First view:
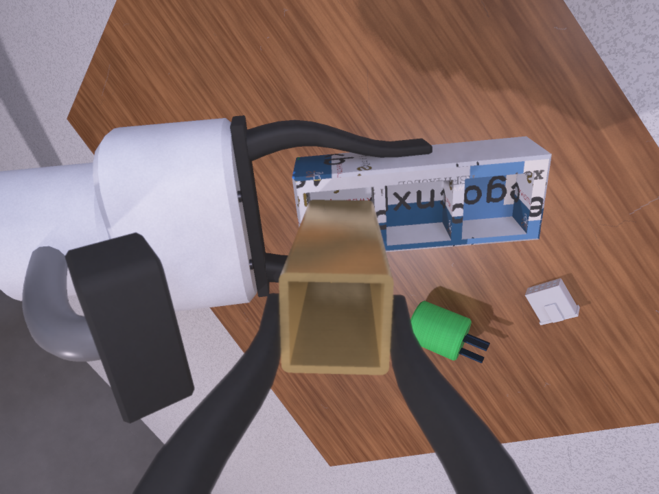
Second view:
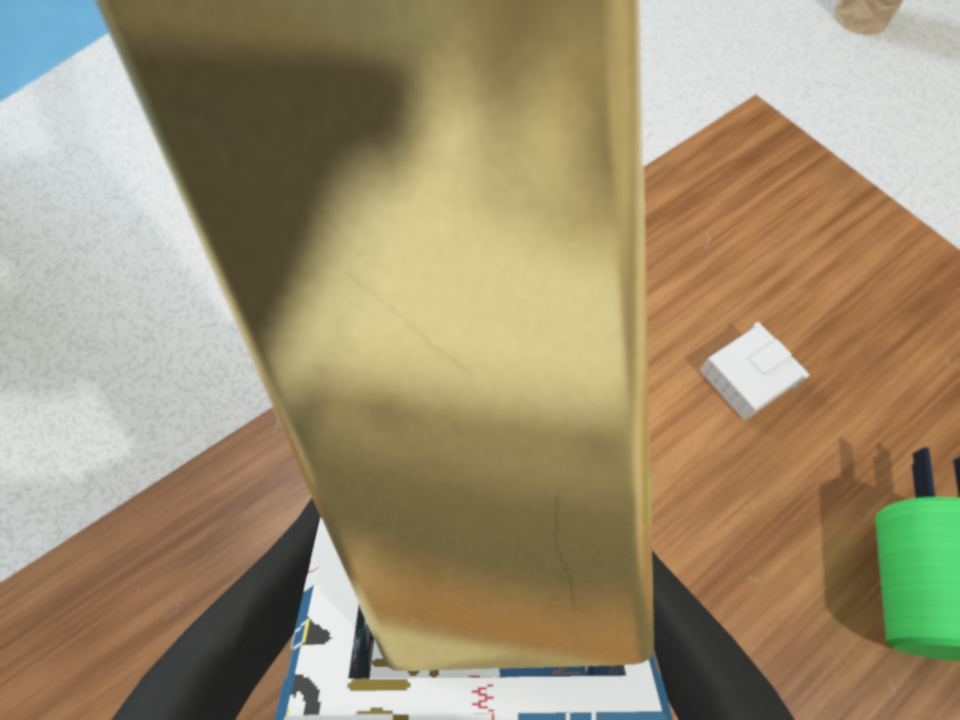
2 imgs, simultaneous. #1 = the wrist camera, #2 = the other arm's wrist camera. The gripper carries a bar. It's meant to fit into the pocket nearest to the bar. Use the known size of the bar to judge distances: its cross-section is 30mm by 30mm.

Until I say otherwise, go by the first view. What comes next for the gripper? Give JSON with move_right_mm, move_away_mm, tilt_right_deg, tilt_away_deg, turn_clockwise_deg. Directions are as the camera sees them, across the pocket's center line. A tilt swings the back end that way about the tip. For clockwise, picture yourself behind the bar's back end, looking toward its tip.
{"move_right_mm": 1.1, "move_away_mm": -4.1, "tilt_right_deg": 1, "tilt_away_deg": 11, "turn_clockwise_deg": -6}
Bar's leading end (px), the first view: (340,231)
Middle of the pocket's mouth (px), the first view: (342,220)
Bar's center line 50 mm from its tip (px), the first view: (338,268)
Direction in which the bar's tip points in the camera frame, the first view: [0.03, -0.31, 0.95]
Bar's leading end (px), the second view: (517,554)
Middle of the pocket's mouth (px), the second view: (483,564)
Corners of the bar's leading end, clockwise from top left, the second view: (418,476), (625,462), (657,664), (379,671)
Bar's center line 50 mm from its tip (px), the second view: (439,165)
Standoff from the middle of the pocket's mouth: 3.5 mm
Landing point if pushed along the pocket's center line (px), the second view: (515,572)
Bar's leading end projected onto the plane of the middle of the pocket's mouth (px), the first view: (340,228)
